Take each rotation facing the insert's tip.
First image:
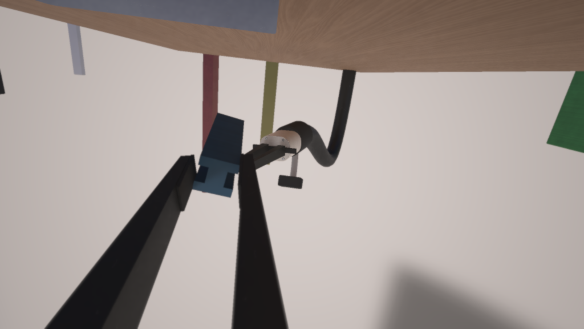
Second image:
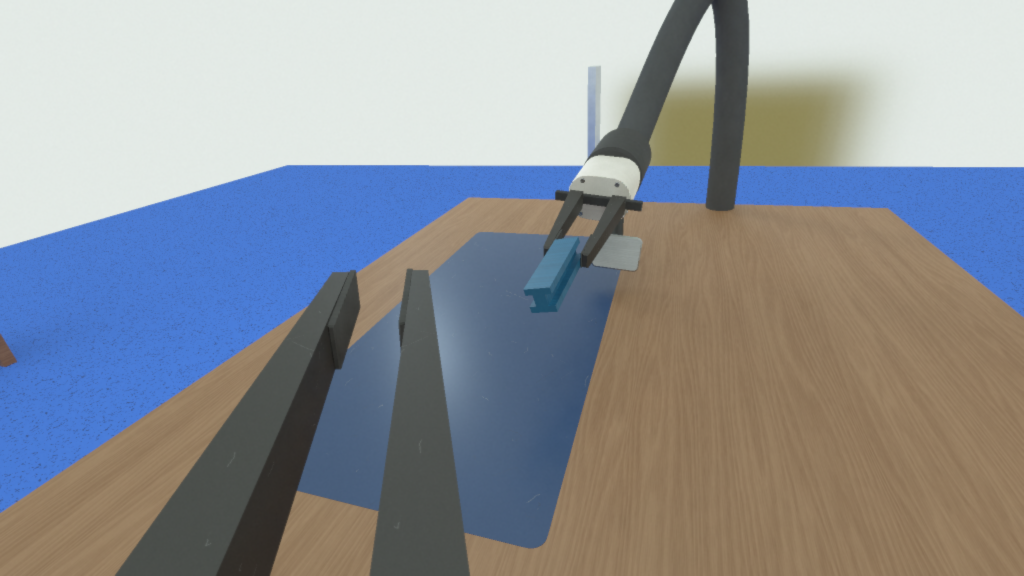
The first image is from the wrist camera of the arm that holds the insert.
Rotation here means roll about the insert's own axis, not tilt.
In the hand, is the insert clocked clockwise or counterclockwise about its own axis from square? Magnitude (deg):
Counterclockwise, 18°
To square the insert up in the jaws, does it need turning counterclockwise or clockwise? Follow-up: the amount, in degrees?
Clockwise, 18°
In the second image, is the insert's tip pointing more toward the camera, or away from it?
Toward
